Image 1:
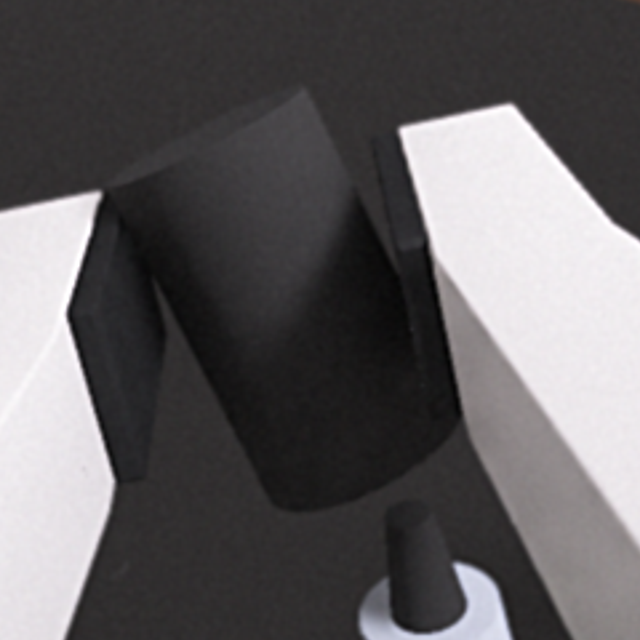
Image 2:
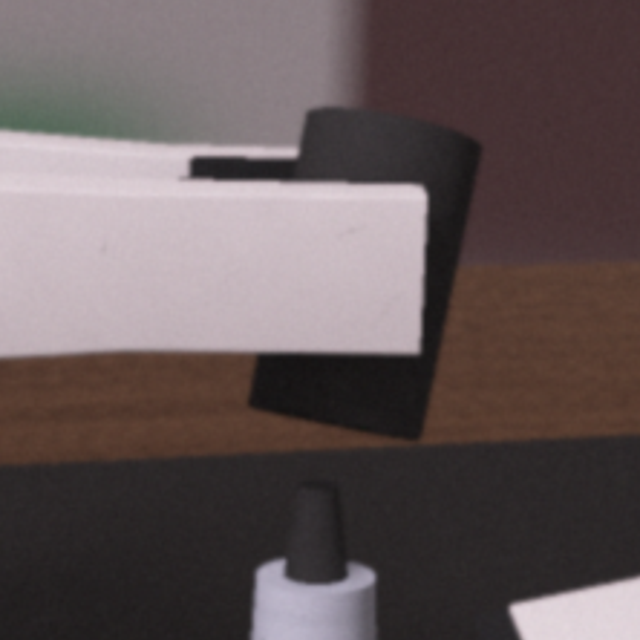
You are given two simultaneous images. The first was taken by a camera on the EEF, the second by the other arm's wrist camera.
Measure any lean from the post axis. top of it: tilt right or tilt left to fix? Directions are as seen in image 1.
right

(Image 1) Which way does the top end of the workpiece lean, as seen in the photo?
Left

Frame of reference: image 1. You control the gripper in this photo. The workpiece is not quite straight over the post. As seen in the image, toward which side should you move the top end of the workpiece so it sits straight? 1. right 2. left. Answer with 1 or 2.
1

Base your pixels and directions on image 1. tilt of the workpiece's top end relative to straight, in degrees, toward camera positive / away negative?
-11°

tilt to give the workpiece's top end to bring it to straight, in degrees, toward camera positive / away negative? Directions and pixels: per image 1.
+11°

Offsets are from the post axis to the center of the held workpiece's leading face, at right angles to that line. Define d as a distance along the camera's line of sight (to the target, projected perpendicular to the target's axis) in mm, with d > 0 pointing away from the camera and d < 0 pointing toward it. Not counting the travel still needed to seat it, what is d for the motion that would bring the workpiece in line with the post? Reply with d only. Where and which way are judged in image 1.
-1.4

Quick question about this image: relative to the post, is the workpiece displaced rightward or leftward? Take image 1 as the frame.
It's displaced leftward.
